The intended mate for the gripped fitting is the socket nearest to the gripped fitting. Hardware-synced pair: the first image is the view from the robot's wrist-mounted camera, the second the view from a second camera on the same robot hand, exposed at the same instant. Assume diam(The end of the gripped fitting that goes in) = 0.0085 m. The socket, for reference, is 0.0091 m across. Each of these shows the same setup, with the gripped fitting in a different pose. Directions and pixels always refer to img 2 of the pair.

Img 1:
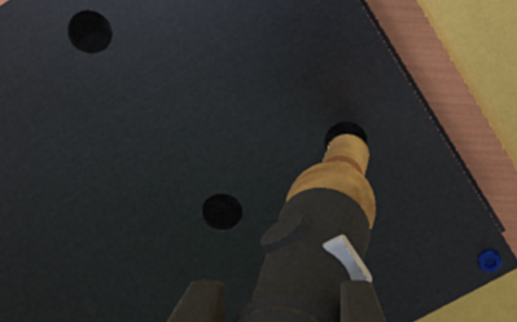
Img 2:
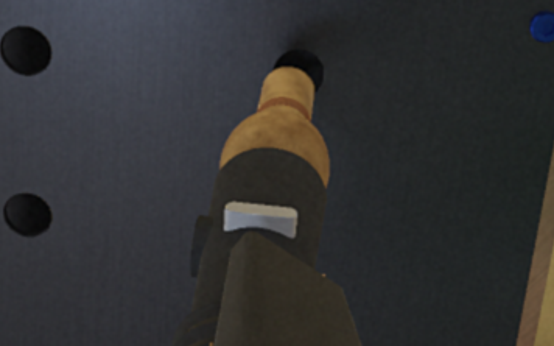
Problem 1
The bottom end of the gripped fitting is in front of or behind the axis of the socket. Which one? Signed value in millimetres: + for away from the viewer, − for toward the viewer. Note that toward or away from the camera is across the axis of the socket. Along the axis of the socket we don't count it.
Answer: -1.5
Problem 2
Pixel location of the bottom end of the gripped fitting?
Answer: [288, 87]
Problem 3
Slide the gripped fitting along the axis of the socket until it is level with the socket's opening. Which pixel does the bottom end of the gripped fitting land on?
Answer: [290, 65]

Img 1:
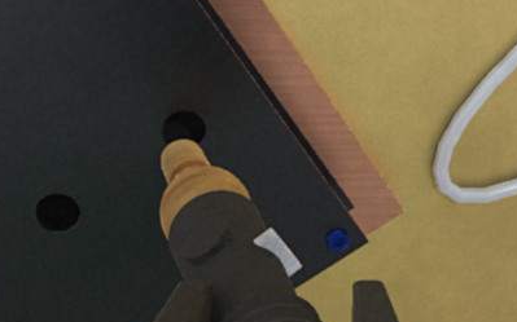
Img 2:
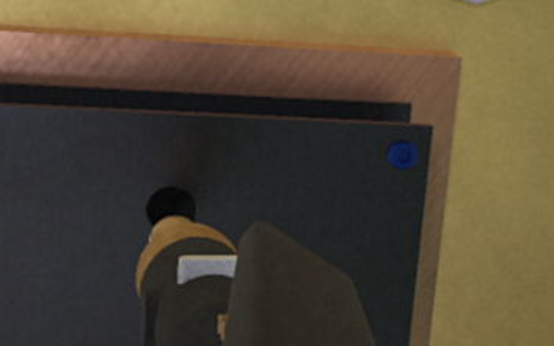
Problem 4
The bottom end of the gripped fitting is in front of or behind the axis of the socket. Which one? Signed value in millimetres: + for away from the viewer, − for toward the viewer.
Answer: 1.1
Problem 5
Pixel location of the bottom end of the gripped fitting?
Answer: [173, 239]
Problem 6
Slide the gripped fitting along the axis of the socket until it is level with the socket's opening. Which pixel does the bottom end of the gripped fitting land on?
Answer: [175, 216]

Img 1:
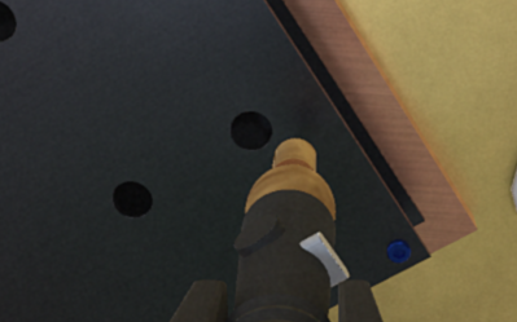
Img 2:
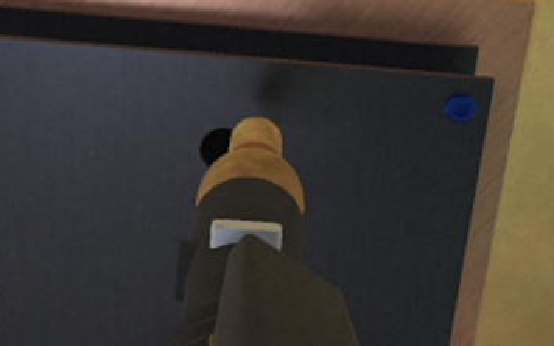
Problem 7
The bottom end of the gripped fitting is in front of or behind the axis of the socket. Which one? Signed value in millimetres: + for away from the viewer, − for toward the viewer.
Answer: -9.3
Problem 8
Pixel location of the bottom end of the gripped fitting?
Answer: [256, 138]
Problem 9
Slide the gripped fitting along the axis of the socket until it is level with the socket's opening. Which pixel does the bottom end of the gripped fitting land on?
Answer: [260, 110]

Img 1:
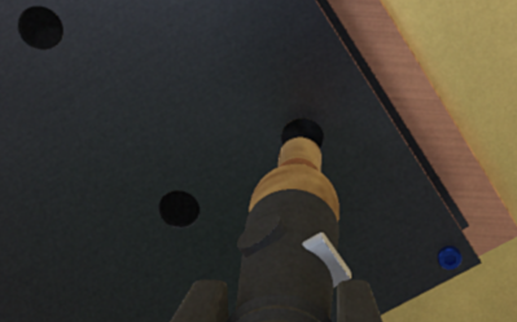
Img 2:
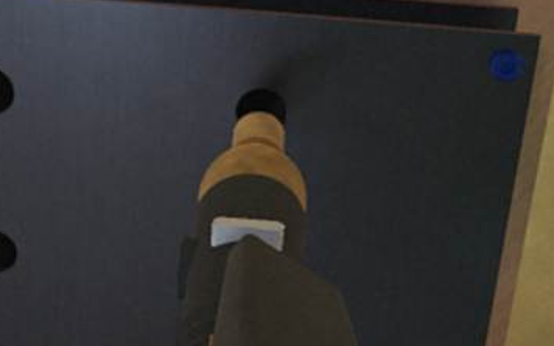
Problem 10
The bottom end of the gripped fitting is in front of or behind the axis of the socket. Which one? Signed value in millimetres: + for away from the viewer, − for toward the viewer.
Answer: 0.0
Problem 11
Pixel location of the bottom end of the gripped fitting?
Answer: [259, 132]
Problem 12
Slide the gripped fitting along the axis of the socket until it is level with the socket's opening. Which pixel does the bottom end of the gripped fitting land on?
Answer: [261, 112]
